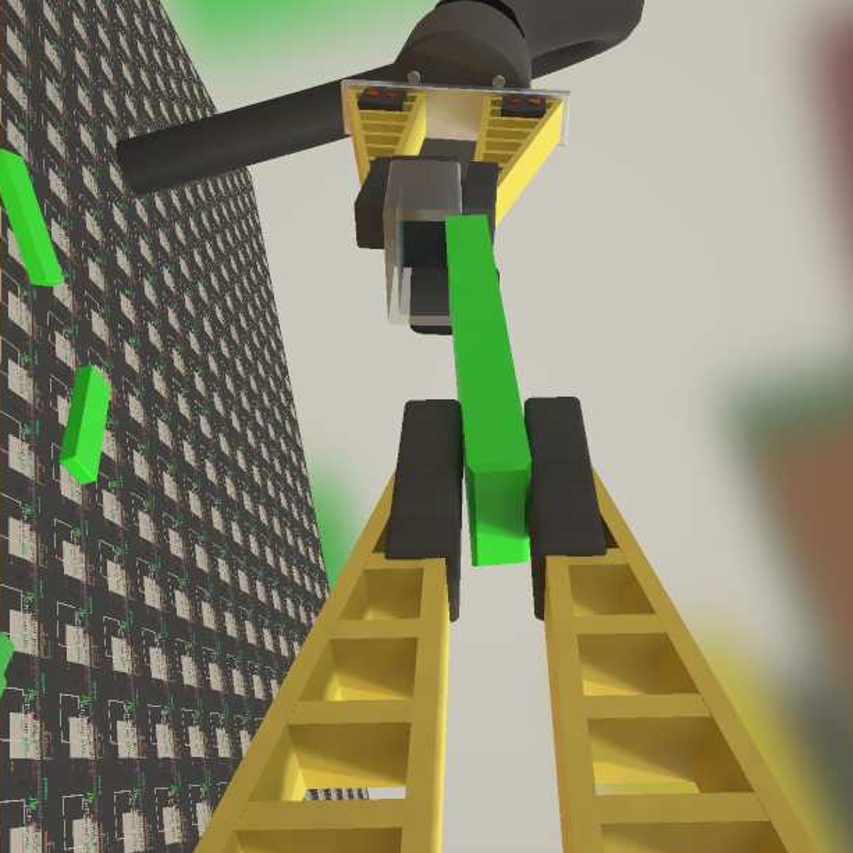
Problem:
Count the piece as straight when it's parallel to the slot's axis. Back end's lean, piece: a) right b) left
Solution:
a
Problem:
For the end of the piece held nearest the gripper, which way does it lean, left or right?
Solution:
right
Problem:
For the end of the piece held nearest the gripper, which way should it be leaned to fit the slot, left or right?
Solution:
left
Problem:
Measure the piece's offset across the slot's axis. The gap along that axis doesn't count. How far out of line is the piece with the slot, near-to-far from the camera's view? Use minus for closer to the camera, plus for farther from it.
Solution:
-9.7 mm
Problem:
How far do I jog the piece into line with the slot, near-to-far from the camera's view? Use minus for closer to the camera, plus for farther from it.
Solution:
+9.7 mm
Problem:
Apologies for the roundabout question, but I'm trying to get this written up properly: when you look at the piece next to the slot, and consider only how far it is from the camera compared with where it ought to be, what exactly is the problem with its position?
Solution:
It's too close to the camera
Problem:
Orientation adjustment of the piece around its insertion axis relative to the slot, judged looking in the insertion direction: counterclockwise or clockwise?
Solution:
clockwise
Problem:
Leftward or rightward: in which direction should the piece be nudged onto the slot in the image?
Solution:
Leftward
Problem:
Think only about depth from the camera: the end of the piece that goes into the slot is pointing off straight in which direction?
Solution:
Toward the camera
